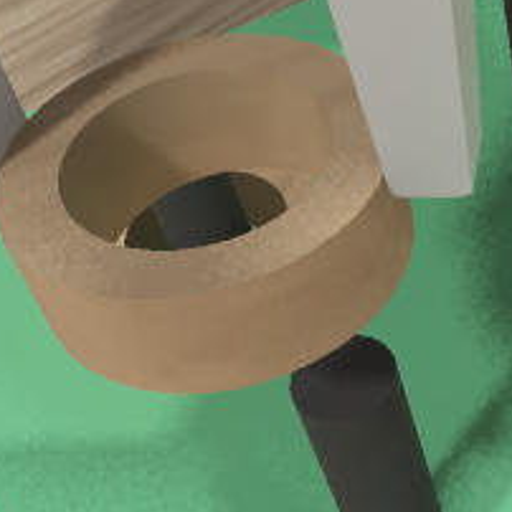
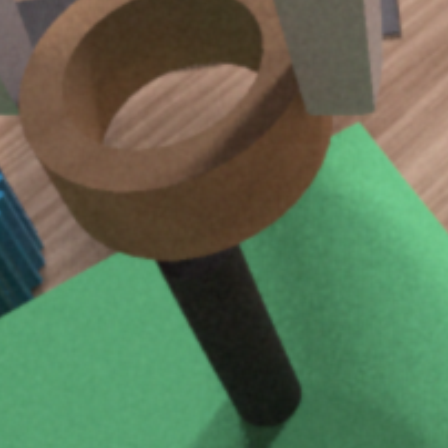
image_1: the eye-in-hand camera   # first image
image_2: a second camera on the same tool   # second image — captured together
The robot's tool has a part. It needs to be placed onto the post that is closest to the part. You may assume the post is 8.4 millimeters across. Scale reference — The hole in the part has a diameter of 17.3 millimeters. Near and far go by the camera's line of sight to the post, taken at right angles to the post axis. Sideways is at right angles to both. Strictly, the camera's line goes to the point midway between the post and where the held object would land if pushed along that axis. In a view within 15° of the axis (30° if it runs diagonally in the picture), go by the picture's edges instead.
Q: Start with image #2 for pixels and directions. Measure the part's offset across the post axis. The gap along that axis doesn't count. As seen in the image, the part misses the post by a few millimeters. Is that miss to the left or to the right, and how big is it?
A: To the right, 3.8 mm
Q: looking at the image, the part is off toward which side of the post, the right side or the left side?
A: the right side
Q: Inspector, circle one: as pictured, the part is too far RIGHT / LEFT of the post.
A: Right
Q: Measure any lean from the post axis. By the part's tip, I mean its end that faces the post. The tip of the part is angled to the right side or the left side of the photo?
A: It is angled to the right side.
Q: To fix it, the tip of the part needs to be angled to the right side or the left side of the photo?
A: It needs to be angled to the left side.
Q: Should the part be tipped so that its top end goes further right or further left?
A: right
